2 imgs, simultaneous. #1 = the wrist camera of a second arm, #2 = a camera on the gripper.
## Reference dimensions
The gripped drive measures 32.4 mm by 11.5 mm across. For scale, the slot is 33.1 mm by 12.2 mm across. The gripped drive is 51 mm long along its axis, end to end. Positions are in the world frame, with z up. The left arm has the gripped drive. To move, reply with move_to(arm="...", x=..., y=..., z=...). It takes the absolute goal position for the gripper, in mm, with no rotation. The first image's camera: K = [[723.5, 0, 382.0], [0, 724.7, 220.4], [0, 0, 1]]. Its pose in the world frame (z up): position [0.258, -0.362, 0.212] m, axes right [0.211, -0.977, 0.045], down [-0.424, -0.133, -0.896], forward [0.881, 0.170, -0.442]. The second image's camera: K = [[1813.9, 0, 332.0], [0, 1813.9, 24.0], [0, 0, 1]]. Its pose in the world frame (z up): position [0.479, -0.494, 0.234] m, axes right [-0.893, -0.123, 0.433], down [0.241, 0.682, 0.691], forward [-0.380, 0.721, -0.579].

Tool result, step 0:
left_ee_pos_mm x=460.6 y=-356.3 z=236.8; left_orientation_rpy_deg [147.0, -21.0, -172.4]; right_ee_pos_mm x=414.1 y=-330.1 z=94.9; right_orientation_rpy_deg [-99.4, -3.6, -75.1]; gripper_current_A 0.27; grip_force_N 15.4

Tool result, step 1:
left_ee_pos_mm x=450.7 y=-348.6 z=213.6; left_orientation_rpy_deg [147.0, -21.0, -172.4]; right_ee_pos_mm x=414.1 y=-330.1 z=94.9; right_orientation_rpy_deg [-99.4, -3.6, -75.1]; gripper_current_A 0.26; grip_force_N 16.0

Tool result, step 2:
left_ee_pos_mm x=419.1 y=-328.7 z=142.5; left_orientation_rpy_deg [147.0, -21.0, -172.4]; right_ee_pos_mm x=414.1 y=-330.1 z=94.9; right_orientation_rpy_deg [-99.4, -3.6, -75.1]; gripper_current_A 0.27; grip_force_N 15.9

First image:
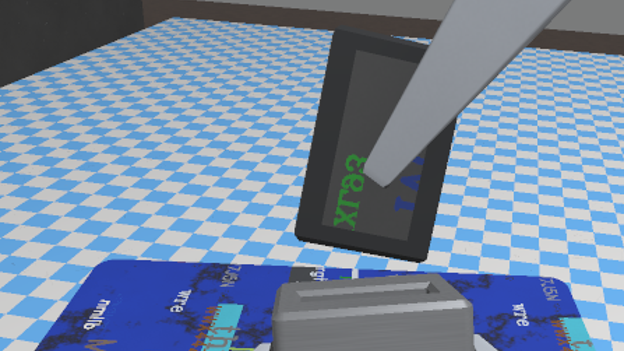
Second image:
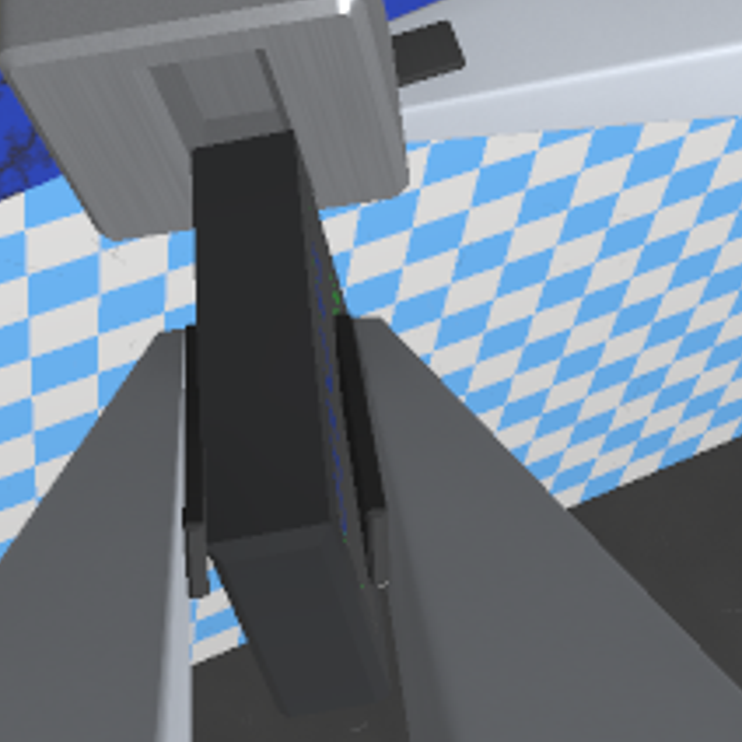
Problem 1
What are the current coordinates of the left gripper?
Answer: x=419.1 y=-328.7 z=142.5
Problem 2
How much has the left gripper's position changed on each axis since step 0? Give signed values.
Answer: x=-41.5 y=27.6 z=-94.3
